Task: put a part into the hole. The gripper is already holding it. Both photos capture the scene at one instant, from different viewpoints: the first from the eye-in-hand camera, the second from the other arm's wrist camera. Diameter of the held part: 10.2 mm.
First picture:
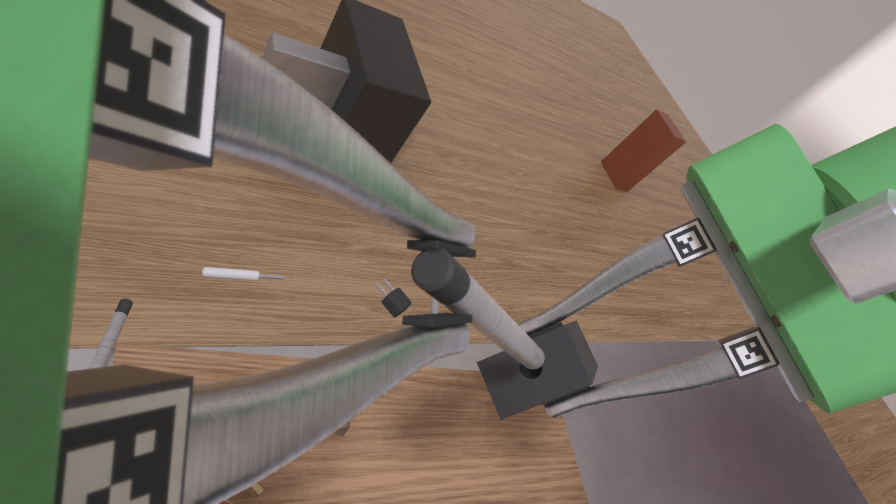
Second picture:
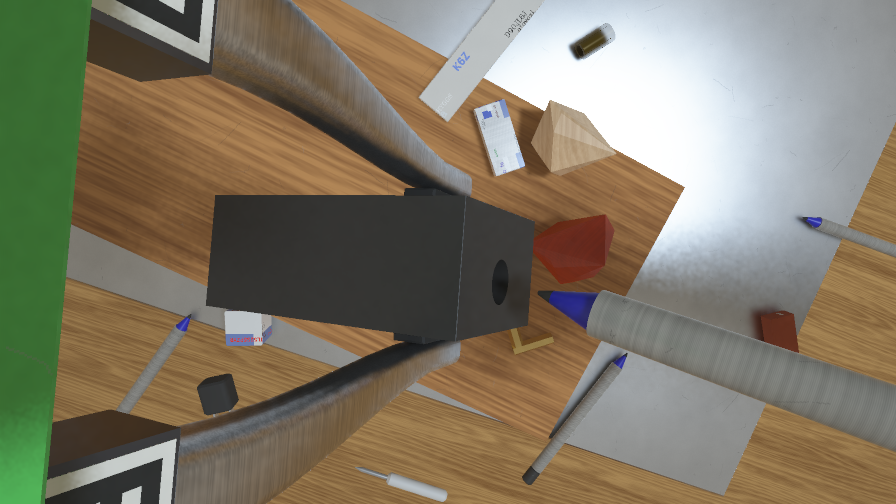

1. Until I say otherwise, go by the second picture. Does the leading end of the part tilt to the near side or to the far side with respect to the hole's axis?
Far side
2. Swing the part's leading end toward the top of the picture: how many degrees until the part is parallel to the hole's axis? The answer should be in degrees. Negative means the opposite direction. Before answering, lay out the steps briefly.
Leading end at (538, 292)
50 mm back along its center line: (797, 383)
If it were straight, that would be at (807, 316)
The difference has a component of 67.0 px toward the bottom of the picture
At about 5.69 px/mm, that's 67.0 / 5.69 = 11.8 mm
Its back end leans asin(11.8 / 50) = 14° that way, so its leading end points toward the top of the picture
Final answer: -14
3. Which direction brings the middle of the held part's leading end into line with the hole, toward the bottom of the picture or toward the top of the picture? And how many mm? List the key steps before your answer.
Leading end at (538, 292), hole at (500, 282)
Gap along the axis ≈ 11.5 mm
Pushed straight in, it lands at (490, 288)
Its miss has a component of 6.7 px toward the bottom of the picture
Scale that way ≈ 4.18 px/mm
Offset = 6.7 / 4.18 = 1.6 mm
Final answer: 1.6 mm up
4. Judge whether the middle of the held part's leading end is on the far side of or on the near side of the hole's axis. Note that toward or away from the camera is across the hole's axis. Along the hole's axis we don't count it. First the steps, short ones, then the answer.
Leading end at (538, 292), hole at (500, 282)
Gap along the axis ≈ 11.5 mm
Pushed straight in, it lands at (490, 288)
Its miss has a component of 9.4 px to the near side
Scale that way ≈ 1.52 px/mm
Offset = 9.4 / 1.52 = 6.2 mm
Final answer: Near side
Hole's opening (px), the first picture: (531, 367)
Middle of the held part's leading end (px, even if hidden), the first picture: (537, 362)
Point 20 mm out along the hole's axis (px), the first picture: (523, 372)
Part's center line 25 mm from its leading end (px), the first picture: (528, 353)
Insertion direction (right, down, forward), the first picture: [0.31, 0.10, 0.94]
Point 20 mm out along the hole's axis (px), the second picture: (582, 289)
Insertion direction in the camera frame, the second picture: [-0.89, -0.05, 0.45]
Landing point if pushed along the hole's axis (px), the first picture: (541, 359)
